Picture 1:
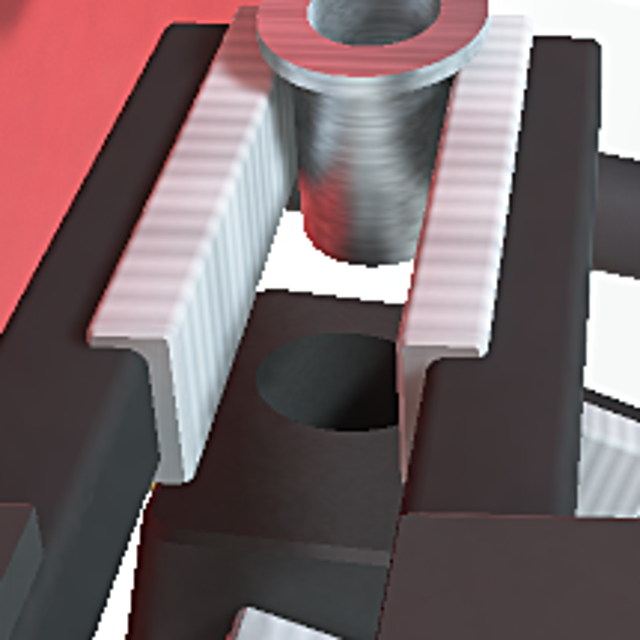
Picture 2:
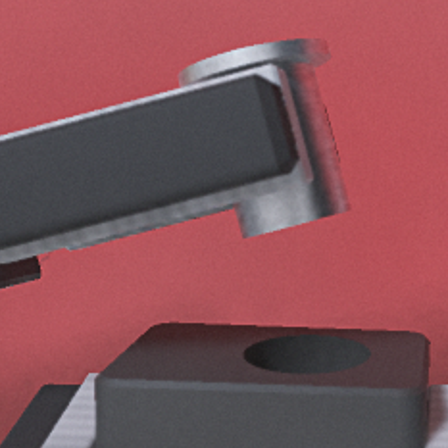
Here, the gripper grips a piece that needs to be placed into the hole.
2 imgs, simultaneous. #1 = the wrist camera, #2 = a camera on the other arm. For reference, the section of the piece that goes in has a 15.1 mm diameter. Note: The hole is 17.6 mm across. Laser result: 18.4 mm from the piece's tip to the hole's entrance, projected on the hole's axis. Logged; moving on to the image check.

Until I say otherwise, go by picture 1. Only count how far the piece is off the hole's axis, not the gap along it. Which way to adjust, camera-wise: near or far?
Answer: Far.
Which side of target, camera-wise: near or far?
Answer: Near.
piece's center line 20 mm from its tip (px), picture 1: (376, 36)
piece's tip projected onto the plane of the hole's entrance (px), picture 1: (356, 389)
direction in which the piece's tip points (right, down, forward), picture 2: [0.25, 0.97, 0.03]
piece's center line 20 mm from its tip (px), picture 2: (259, 81)
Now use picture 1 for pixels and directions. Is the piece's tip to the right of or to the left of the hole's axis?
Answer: right
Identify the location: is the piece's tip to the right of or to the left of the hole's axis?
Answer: right
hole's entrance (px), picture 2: (307, 353)
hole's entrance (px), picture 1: (348, 379)
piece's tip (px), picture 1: (383, 210)
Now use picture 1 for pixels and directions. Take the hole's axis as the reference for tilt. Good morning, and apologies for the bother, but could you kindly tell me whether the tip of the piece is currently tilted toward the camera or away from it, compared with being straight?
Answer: Away
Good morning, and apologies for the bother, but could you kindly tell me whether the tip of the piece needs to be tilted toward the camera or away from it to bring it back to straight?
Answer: Toward
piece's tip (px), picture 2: (297, 224)
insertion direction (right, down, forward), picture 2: [-0.05, 0.99, 0.15]
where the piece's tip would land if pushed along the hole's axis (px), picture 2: (295, 355)
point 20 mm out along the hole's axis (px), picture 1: (377, 186)
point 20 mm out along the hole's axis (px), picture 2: (310, 212)
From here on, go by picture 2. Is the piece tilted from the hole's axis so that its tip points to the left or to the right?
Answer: right
